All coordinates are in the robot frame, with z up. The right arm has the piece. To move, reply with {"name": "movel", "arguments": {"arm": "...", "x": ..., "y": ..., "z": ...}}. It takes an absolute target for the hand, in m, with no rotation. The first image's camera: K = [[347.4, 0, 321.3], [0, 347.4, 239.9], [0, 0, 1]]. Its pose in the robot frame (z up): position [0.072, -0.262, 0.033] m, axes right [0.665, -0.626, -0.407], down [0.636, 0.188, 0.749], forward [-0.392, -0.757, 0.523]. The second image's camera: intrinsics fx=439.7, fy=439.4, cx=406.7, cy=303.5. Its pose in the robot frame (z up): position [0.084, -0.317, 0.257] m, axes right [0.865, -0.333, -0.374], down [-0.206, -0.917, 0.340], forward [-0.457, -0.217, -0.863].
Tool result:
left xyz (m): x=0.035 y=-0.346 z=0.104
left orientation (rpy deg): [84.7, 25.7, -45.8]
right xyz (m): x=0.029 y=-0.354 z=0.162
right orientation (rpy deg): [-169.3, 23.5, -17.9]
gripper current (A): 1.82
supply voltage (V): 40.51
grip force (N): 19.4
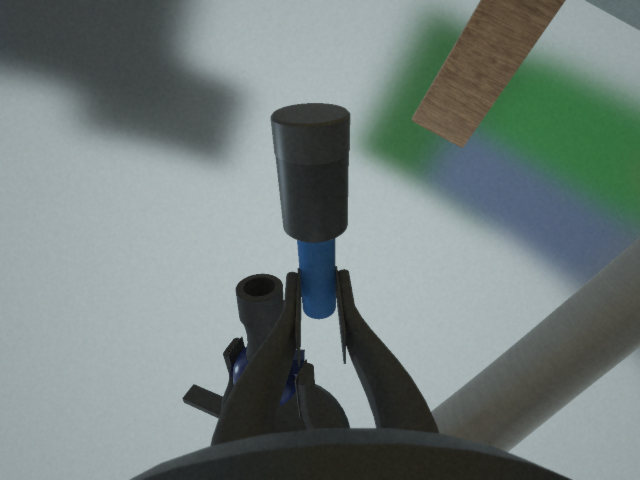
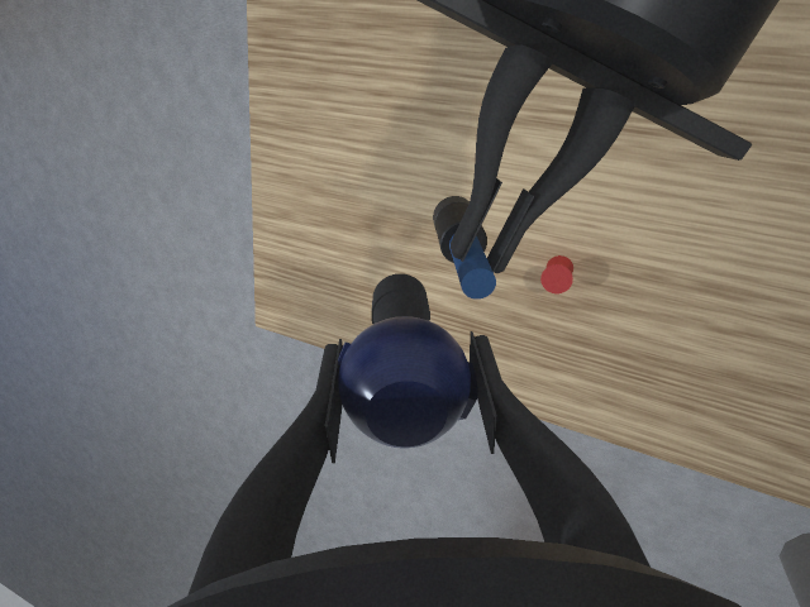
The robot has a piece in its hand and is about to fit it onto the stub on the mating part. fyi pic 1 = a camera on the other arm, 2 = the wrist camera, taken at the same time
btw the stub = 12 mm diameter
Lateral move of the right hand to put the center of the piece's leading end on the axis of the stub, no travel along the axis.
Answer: {"name": "movel", "arguments": {"arm": "right", "x": 0.054, "y": -0.359, "z": 0.152}}
